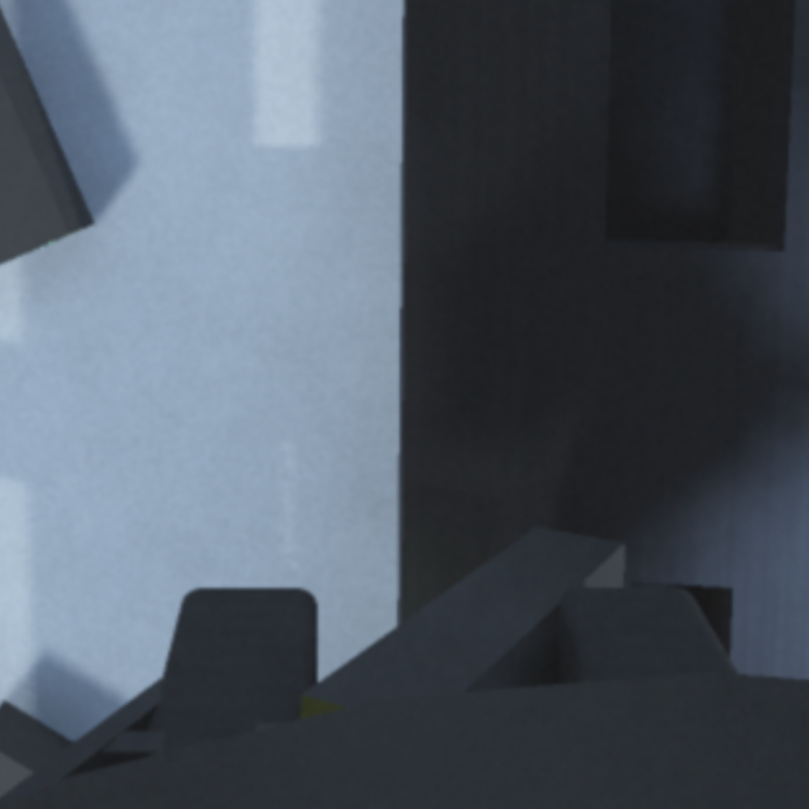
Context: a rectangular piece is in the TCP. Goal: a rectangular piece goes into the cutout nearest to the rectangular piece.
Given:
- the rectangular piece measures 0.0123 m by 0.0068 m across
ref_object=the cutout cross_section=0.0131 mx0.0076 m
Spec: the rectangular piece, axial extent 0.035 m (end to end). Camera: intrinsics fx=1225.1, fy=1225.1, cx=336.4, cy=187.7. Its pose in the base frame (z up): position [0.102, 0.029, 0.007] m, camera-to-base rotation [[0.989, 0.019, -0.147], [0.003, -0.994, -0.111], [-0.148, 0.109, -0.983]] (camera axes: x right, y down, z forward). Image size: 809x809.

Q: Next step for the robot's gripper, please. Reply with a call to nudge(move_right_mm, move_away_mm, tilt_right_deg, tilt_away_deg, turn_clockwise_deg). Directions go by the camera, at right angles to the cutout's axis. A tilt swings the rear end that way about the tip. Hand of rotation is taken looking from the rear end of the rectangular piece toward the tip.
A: nudge(6.9, 6.6, 19, 10, 0)

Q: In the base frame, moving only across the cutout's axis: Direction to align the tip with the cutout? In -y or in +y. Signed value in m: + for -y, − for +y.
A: 0.005

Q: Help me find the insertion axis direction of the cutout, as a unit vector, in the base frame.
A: [0.00, 0.00, -1.00]

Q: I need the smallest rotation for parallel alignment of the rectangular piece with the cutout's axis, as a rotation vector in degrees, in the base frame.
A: [5, 21, 0]

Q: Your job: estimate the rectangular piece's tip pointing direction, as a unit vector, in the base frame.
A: [0.35, -0.09, -0.93]
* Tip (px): (576, 616)
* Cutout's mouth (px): (678, 665)
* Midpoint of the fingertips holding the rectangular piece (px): (436, 687)
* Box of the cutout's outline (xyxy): [625, 581, 733, 749]
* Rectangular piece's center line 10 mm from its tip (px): (530, 662)
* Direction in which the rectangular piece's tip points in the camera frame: [0.48, 0.00, 0.87]
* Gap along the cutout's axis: 0.004 m
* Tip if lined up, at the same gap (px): (685, 690)
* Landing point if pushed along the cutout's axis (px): (574, 594)
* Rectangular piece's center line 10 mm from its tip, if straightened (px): (583, 684)
